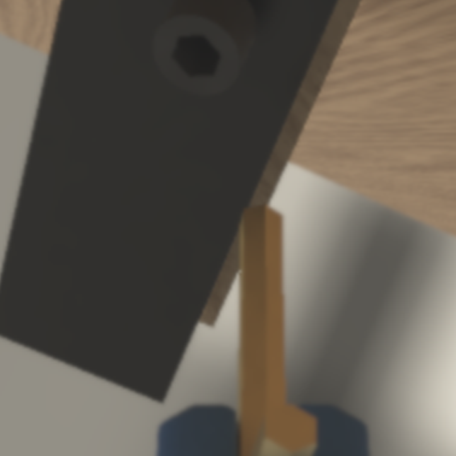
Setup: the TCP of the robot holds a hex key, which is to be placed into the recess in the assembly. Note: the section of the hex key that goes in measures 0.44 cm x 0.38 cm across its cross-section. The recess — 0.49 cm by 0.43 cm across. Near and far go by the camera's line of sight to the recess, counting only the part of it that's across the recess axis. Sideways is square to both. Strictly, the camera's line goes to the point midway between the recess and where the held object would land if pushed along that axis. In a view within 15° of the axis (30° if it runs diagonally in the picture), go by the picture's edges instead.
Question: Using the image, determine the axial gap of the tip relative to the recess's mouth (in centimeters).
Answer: 0.45

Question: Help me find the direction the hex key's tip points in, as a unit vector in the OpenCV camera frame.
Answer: [0.00, -0.79, 0.61]

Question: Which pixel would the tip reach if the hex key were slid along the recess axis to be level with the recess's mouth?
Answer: (272,189)

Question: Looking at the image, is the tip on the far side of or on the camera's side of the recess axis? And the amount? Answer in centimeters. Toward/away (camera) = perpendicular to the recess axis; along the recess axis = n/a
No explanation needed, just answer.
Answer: 1.06 cm to the far side

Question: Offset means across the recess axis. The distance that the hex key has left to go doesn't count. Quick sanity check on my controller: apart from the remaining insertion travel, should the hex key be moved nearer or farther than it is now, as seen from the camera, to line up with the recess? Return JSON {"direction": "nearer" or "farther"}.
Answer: {"direction": "nearer"}

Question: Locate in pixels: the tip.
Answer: (261,217)

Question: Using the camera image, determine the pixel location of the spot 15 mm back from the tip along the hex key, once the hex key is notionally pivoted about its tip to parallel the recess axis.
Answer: (219,324)

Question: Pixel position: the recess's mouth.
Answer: (196,56)

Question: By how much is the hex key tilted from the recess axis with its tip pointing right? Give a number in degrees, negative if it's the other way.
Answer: -15

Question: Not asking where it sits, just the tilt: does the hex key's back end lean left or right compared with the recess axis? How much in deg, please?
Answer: 15° right

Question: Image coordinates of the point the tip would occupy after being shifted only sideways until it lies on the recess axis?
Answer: (182,83)

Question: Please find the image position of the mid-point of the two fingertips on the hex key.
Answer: (262,422)

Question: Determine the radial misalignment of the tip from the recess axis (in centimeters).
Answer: 1.58
